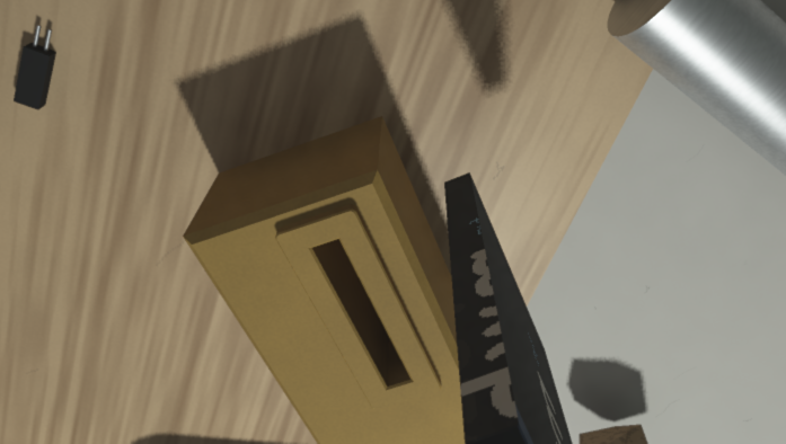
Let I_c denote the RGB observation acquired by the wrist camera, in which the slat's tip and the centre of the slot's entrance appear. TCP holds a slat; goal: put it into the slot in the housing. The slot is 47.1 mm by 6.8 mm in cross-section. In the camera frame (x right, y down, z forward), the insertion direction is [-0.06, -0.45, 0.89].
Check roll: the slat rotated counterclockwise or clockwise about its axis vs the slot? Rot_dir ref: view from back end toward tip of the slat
Counterclockwise
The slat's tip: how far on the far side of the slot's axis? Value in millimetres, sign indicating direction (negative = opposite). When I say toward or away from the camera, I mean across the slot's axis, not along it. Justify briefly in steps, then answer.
Tip at [496, 269], slot at [364, 319]
Gap along the axis ≈ 13.4 mm
Pushed straight in, it lands at [489, 235]
Its miss has a component of 76.9 px closer to the camera
Scale that way ≈ 3.4 px/mm
Offset = 76.9 / 3.4 = 22.6 mm
Answer: -22.6
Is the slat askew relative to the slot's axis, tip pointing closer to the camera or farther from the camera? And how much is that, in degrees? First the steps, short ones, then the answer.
Tip at [496, 269]
30 mm back along its center line: [515, 353]
If it were straight, that would be at [518, 371]
The difference has a component of 17.3 px closer to the camera
At about 4.4 px/mm, that's 17.3 / 4.4 = 3.9 mm
Its back end leans asin(3.9 / 30) = 7° that way, so its tip points farther from the camera
Answer: Farther, 7 degrees
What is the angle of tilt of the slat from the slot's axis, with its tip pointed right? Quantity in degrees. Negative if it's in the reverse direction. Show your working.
Tip at [496, 269]
30 mm back along its center line: [515, 353]
If it were straight, that would be at [518, 371]
The difference has a component of 3.6 px left
At about 5.79 px/mm, that's 3.6 / 5.79 = 0.6 mm
Its back end leans asin(0.6 / 30) = 1° that way, so its tip points right
Answer: +1
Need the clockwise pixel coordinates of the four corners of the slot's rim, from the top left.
[311, 249], [338, 239], [411, 381], [387, 388]
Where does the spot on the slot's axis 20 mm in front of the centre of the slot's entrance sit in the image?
[359, 379]
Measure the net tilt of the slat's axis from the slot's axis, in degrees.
8 degrees
